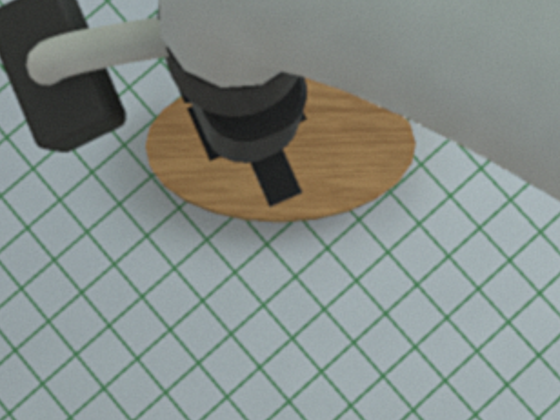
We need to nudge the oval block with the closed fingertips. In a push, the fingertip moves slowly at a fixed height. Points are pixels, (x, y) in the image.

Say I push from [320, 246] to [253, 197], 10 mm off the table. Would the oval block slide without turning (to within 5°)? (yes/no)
no
